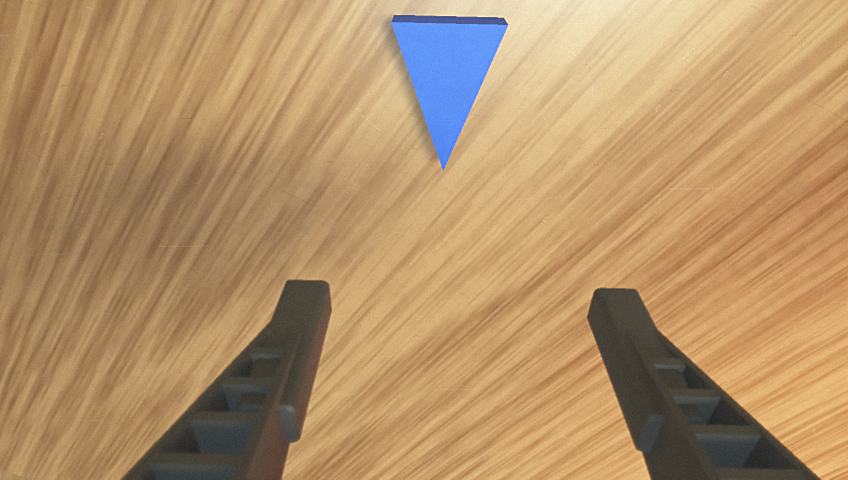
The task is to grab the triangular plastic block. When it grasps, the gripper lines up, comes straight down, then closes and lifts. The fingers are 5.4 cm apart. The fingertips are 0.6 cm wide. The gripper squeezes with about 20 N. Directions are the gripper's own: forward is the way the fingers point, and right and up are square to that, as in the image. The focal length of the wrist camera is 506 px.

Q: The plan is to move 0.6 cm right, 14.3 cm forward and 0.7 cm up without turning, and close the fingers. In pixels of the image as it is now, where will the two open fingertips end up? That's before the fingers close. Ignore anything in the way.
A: (398, 73) and (522, 76)

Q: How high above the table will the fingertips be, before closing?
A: 0.9 cm

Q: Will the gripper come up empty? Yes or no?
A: No
